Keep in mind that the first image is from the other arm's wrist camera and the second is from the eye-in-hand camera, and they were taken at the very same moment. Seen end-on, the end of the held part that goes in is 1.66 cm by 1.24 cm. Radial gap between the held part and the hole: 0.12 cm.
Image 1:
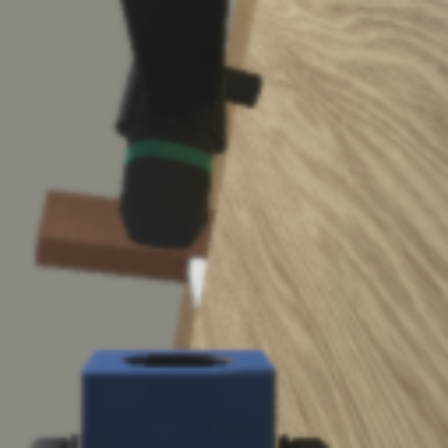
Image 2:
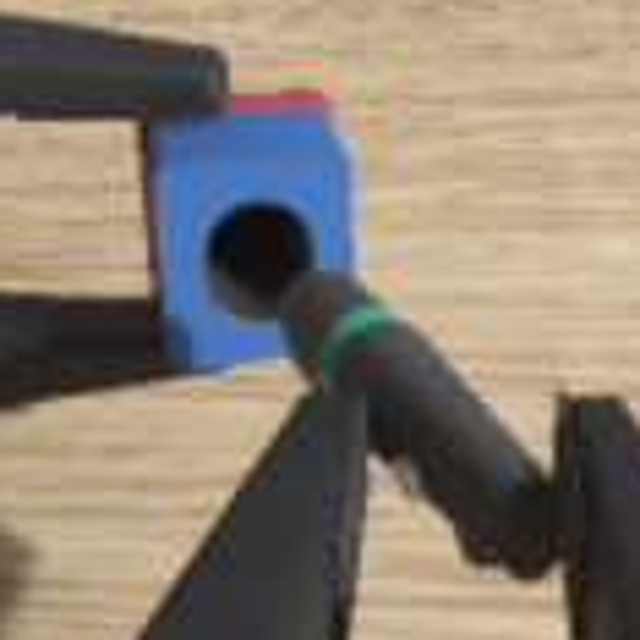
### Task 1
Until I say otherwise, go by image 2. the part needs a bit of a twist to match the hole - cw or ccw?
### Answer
cw
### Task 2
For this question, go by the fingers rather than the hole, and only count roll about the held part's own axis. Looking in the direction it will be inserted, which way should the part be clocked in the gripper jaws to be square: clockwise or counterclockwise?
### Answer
Clockwise
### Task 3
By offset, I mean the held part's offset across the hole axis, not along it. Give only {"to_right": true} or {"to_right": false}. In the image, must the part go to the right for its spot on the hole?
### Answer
{"to_right": false}
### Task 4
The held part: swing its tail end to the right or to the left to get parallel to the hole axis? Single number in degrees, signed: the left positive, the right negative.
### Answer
18
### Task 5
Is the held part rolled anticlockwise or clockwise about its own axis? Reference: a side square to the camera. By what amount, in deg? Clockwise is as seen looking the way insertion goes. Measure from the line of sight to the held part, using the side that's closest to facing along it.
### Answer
Clockwise, 19 deg
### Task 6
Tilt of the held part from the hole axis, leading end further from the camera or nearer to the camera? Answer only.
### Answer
Nearer
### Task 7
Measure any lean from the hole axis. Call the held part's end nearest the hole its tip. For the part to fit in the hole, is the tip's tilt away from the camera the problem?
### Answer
No
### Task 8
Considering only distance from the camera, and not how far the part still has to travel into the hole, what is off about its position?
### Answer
It is too close to the camera
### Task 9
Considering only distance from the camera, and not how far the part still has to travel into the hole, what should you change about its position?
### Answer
Move it farther from the camera
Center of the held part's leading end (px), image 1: [160, 241]
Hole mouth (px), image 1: [178, 360]
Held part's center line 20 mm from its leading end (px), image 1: [171, 140]
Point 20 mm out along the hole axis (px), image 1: [178, 248]
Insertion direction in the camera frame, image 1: [0.00, 0.99, 0.11]
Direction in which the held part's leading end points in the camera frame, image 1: [-0.10, 0.97, -0.23]
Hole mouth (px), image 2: [259, 264]
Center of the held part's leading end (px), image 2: [310, 309]
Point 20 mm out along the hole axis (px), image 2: [278, 330]
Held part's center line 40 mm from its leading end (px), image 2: [492, 489]
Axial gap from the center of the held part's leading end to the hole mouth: 21 mm
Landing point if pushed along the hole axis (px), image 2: [287, 241]
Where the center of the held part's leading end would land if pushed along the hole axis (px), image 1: [160, 356]
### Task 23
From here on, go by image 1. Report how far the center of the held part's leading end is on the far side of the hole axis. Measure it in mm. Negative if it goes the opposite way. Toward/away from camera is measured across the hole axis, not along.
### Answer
4
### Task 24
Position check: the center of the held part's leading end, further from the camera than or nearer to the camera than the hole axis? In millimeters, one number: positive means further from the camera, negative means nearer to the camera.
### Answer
4
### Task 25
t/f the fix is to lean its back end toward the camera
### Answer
true
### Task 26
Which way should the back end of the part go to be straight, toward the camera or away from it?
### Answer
Toward the camera, by 20°.
